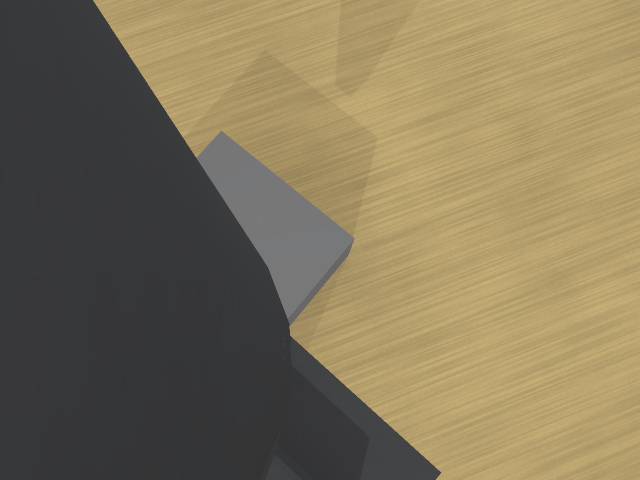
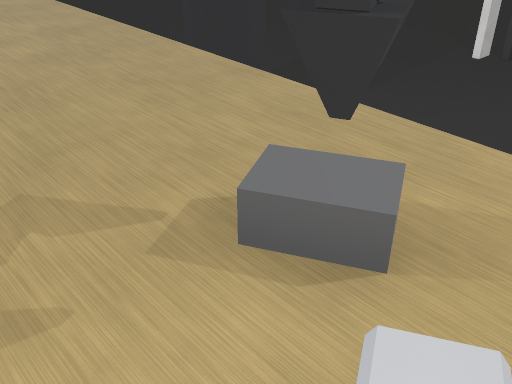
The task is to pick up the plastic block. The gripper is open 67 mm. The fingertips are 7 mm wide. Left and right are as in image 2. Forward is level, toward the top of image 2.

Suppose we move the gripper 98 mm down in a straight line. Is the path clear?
No.
